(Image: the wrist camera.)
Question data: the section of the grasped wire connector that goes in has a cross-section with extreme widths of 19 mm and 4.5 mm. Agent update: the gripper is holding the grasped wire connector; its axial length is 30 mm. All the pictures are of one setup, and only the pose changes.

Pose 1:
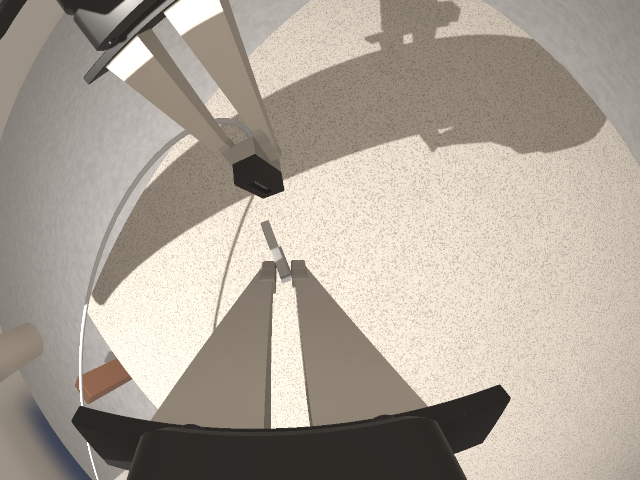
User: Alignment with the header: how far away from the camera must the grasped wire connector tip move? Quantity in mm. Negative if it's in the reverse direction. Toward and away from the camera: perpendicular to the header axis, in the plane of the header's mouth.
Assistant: 1.7

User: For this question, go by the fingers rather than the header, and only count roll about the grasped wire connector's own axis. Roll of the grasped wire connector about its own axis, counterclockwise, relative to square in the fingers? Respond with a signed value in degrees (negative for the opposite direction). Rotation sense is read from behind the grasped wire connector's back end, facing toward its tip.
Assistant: 1

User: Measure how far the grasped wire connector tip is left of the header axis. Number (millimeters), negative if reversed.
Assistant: 0.3

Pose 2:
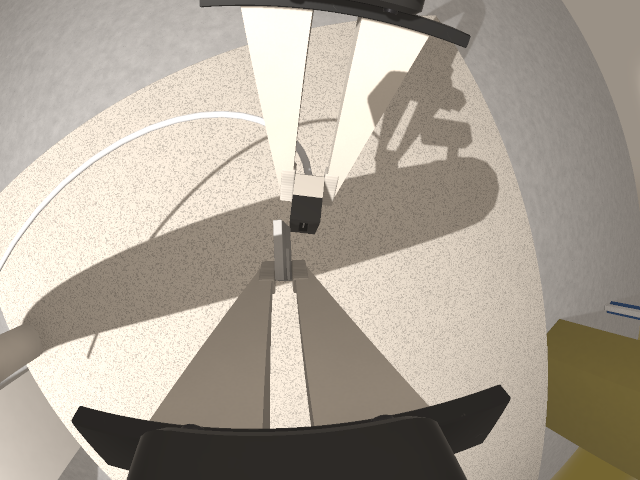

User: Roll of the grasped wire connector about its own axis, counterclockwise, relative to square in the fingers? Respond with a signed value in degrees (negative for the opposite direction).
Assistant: 13

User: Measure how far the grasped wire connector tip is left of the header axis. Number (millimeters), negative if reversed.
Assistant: 11.6

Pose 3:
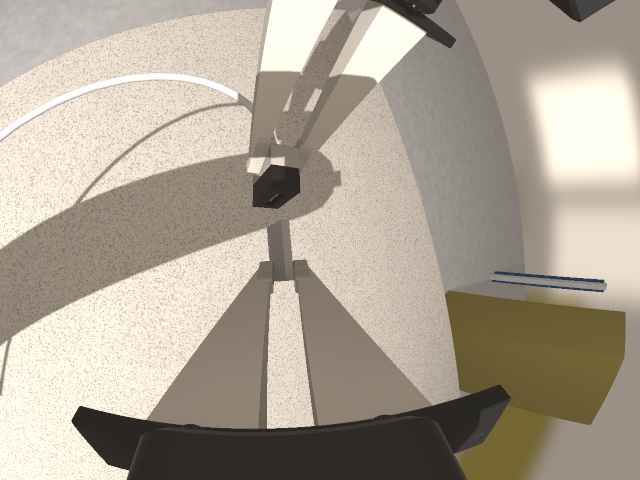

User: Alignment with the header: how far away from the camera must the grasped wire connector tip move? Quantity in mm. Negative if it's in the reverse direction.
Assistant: -2.3

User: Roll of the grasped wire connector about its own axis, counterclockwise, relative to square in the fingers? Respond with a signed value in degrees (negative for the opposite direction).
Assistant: -26

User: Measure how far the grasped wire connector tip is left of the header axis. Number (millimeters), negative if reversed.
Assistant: -1.1

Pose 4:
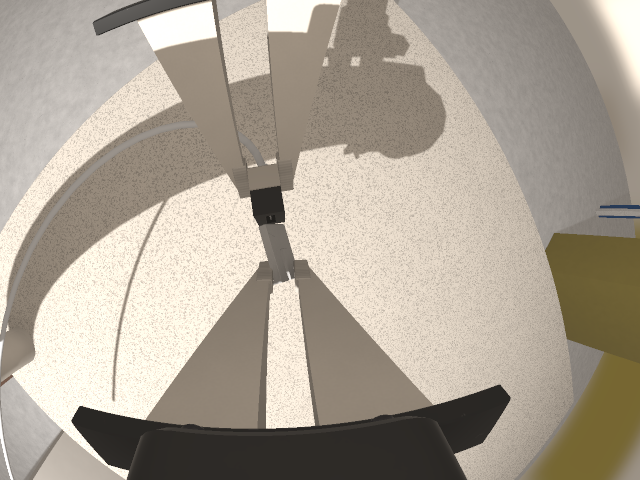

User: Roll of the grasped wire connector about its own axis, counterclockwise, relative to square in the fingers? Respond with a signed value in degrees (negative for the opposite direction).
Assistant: 31

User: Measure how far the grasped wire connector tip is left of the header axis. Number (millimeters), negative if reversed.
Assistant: -0.1

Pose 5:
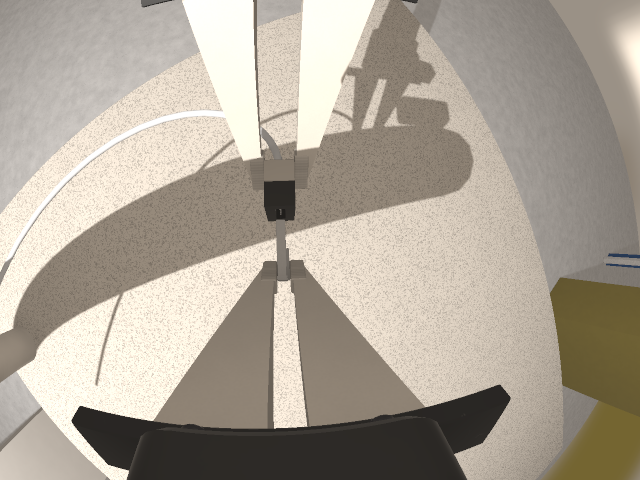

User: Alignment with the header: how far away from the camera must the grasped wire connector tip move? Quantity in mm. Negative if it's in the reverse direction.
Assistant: 0.0

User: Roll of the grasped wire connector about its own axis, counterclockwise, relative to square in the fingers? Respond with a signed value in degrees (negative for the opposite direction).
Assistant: 0

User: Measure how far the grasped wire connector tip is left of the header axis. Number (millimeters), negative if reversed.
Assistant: 0.0

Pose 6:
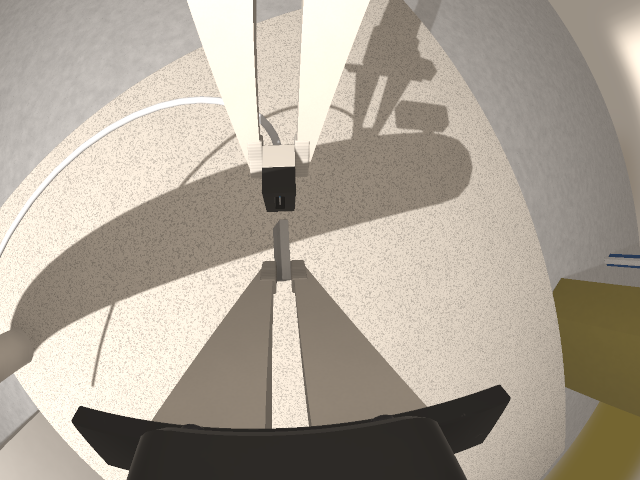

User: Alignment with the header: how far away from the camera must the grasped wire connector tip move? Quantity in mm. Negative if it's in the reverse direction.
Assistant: -10.3

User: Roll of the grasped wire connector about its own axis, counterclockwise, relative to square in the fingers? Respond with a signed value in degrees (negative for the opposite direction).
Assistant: -13

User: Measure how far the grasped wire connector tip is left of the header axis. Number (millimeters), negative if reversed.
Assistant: 0.2

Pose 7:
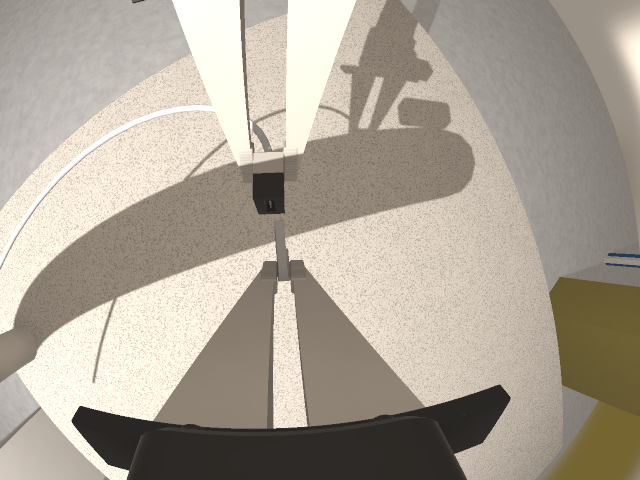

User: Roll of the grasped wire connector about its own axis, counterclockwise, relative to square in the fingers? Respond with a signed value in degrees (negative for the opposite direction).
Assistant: -3

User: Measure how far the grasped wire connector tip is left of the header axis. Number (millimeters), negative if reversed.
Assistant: -4.3

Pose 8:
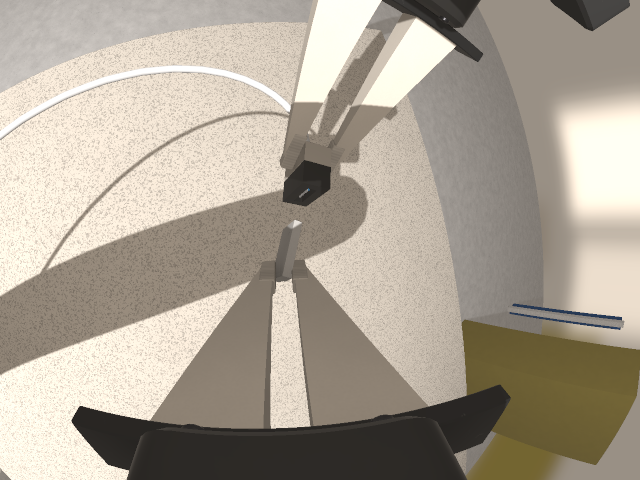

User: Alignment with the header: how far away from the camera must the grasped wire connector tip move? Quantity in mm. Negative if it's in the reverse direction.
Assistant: -3.5

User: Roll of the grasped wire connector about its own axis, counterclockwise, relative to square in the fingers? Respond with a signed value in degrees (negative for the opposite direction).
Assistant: -20

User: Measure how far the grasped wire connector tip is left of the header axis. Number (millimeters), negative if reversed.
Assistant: 5.6
